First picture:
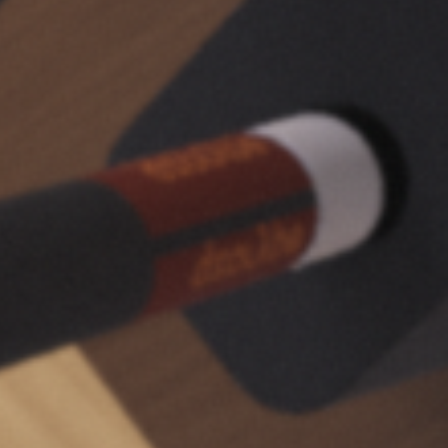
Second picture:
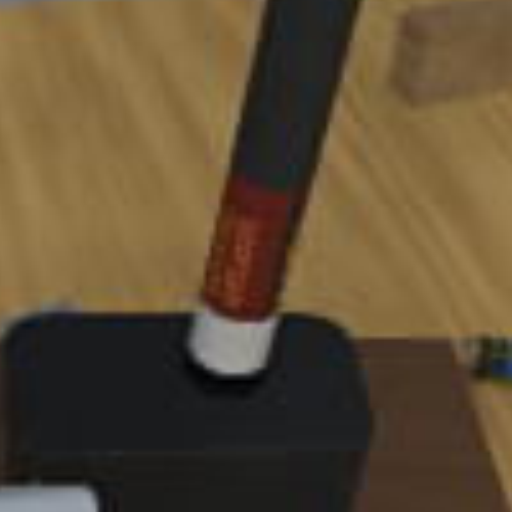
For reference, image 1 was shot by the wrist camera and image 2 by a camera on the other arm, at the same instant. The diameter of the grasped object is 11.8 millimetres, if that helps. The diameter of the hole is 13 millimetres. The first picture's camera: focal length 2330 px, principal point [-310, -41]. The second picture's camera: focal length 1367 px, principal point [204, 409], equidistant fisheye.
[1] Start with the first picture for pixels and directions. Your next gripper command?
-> Swing the grasped object's tail end 3° toward the top of the picture and 4° to the near side, pivoting on its leading end. Then guide it straight in.

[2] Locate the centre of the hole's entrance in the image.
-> [339, 176]

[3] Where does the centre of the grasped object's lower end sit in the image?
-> [325, 181]

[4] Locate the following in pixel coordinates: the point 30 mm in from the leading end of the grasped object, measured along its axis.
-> [116, 247]

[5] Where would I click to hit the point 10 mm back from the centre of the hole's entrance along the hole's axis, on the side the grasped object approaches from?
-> [280, 187]

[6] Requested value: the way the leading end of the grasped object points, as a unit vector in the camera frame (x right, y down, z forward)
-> [0.72, -0.10, 0.68]

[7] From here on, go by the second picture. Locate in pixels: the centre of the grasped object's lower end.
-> [227, 353]

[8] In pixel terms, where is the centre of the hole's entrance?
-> [226, 368]

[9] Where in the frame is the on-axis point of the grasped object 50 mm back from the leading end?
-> [298, 61]

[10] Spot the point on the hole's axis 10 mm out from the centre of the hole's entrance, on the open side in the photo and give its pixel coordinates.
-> [232, 318]

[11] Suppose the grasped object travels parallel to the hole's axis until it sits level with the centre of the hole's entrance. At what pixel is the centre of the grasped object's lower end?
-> [225, 367]

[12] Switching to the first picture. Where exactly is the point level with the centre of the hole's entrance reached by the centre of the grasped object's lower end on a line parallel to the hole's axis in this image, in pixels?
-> [341, 178]

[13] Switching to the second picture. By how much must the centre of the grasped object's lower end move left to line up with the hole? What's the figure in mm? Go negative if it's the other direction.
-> -0.1

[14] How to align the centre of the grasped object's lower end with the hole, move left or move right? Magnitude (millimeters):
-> Right, 0.1 mm
